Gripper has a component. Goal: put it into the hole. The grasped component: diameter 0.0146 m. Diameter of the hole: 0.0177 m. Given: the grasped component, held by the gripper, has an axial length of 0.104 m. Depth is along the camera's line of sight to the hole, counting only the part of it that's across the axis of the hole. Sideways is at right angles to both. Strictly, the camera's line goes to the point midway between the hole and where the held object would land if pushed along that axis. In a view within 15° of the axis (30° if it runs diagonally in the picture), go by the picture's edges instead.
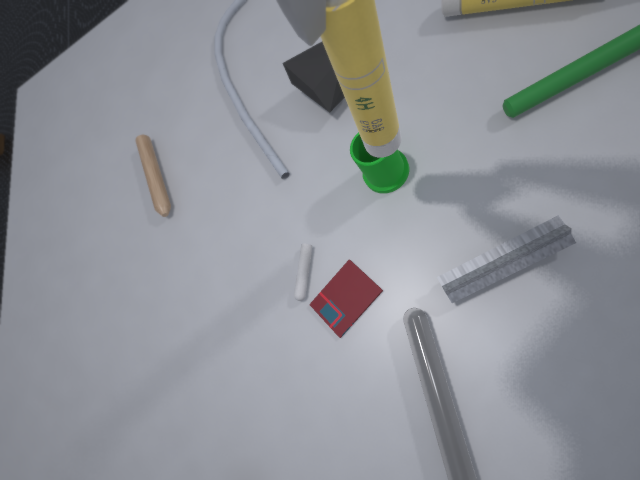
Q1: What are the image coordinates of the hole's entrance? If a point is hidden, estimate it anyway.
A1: (370, 145)

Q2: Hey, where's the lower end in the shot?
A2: (382, 141)

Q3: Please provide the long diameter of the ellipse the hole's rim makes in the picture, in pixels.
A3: 39 px

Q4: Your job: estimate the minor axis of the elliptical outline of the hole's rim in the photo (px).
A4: 31 px

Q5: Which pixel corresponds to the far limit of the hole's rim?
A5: (362, 131)

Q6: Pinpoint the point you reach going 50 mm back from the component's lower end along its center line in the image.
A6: (356, 52)

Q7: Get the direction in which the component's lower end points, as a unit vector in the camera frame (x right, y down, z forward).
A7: [0.30, 0.24, 0.92]

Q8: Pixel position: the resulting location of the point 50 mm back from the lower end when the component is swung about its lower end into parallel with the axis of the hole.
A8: (336, 52)

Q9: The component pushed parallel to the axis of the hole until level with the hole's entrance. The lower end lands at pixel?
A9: (394, 164)

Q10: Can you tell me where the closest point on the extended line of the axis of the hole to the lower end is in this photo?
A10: (355, 121)

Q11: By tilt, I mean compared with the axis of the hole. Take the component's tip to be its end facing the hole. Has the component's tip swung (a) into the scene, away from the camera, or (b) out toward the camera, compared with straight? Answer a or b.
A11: a

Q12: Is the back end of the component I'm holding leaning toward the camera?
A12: Yes.

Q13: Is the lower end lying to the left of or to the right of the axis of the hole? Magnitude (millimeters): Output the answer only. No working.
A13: right, 5.3 mm

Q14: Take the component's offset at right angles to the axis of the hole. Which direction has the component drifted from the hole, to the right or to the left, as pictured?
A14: It has drifted to the right.

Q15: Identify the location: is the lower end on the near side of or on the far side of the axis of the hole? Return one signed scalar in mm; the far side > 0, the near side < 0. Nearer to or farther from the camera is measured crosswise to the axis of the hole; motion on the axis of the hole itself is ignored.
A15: -15.7

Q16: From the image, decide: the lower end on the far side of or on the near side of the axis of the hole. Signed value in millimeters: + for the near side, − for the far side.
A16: 15.7

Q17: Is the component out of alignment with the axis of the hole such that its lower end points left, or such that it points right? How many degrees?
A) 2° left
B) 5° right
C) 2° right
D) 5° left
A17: D

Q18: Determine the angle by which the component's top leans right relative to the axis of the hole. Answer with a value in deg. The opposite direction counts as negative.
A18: 5
